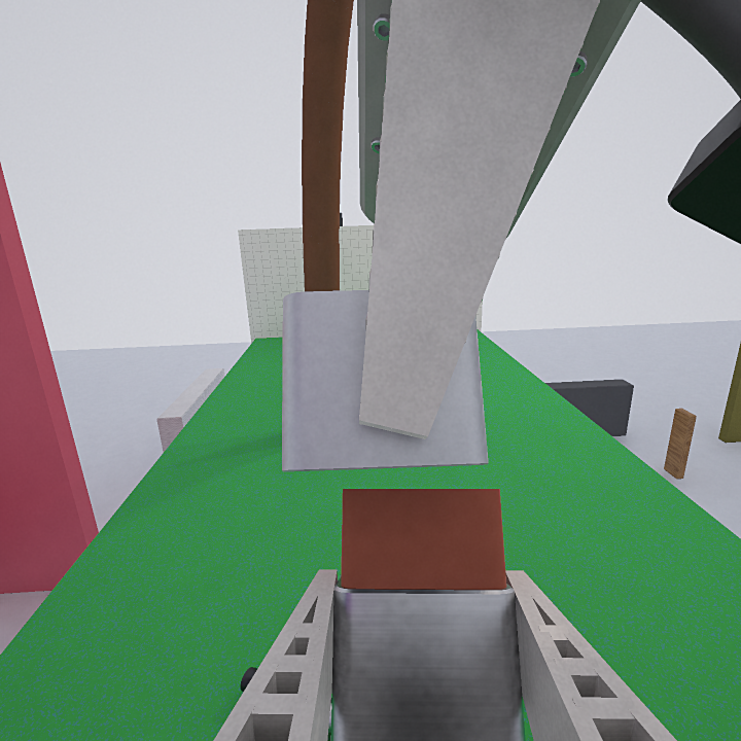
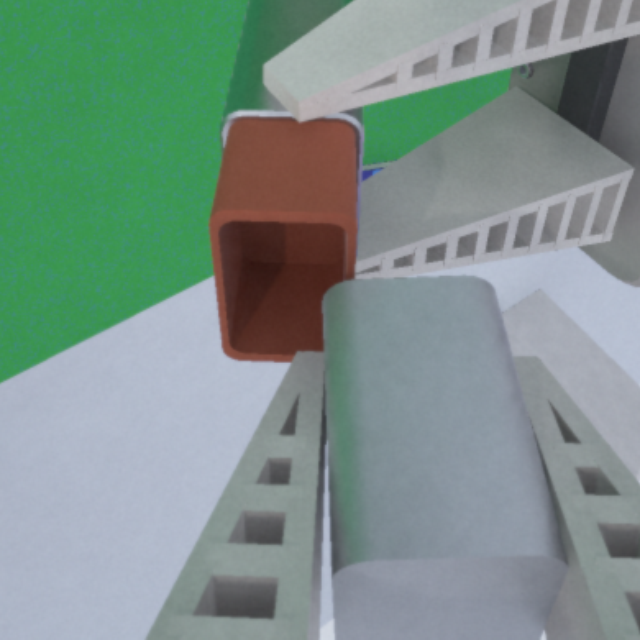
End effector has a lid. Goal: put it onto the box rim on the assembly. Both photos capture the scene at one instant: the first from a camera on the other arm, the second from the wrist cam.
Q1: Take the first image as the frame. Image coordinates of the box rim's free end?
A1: x=418, y=488

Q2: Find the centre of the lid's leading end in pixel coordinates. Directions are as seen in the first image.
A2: x=383, y=467

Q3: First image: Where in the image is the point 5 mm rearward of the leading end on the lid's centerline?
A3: x=382, y=442

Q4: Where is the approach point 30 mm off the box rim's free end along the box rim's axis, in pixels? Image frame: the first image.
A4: x=415, y=367

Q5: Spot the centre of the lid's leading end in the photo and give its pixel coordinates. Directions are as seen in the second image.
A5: x=404, y=355

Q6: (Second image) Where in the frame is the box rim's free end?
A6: x=284, y=293

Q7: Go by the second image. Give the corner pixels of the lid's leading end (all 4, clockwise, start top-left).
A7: x=321, y=279, x=498, y=272, x=472, y=418, x=328, y=423

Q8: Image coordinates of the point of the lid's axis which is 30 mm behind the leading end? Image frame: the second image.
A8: x=436, y=593

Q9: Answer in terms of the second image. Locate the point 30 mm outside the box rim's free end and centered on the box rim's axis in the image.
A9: x=266, y=510

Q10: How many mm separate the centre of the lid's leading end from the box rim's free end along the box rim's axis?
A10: 4.1 mm

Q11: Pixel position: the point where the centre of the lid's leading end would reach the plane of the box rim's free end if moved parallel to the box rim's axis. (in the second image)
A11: x=402, y=331

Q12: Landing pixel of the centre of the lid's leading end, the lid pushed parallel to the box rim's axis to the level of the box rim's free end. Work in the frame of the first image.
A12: x=383, y=489

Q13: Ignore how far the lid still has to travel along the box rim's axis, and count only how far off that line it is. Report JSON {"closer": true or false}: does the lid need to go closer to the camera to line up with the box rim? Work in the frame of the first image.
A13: {"closer": false}

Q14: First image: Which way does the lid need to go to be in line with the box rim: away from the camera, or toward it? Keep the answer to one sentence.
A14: It needs to go away from the camera.

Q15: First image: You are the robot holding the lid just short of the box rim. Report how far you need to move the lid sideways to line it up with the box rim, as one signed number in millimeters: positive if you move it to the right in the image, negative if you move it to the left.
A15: +7.4 mm

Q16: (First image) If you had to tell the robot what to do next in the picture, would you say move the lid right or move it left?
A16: I'd say move it right.

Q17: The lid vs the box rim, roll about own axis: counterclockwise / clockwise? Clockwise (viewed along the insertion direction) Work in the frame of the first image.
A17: counterclockwise

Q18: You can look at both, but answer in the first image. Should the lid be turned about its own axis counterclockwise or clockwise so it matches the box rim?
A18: clockwise

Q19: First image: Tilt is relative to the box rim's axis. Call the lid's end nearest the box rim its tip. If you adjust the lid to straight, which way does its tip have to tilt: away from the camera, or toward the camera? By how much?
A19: Toward the camera, 3 degrees

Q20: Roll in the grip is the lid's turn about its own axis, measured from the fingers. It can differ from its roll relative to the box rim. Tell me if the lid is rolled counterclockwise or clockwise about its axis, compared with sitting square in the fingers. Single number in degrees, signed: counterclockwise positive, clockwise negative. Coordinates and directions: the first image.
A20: 0

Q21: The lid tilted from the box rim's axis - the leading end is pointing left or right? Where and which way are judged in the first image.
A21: right

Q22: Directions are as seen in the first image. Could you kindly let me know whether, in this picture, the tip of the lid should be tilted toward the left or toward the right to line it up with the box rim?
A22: The tip should be tilted toward the left.
